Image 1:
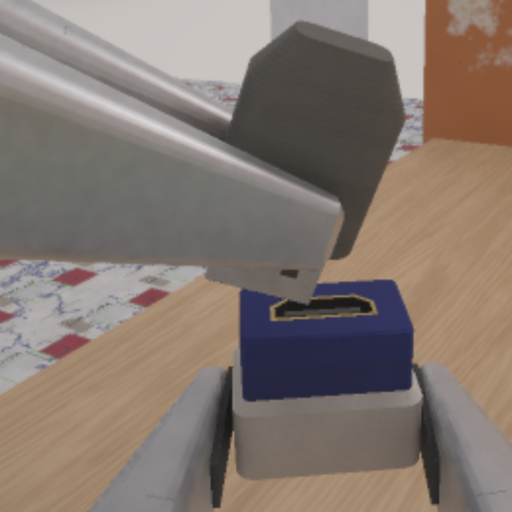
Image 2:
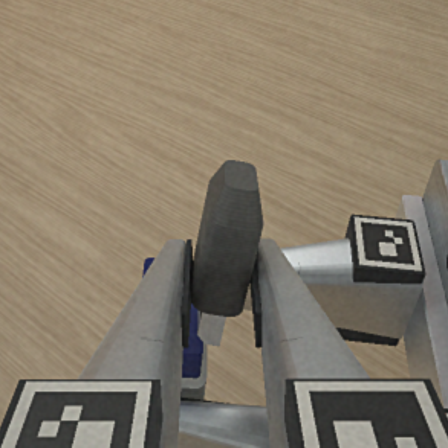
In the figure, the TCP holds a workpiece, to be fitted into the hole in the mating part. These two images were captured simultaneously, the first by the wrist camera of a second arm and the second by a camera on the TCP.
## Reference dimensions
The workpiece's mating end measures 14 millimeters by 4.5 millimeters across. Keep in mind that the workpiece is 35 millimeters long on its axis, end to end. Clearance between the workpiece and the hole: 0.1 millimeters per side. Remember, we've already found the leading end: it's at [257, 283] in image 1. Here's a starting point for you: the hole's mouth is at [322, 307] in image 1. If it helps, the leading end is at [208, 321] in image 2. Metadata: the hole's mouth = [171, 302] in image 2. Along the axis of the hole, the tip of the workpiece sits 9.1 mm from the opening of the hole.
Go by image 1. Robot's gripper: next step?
Swing the workpiece's back end 19° to the left and 6° further from the camera, pivoting on its leading end. Roll it 2° anticlockwise, as seen from its back end. Shift the workpiece 9.0 mm to the right and 8.5 mm further from the camera. Then slide it straight in.
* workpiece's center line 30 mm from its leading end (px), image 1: [331, 77]
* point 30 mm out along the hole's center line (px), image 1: [320, 110]
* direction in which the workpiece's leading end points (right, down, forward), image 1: [-0.32, 0.86, 0.40]
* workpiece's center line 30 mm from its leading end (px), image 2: [236, 195]
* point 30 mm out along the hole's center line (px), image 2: [176, 218]
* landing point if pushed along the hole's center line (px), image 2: [205, 343]
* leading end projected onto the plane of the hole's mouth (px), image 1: [259, 342]
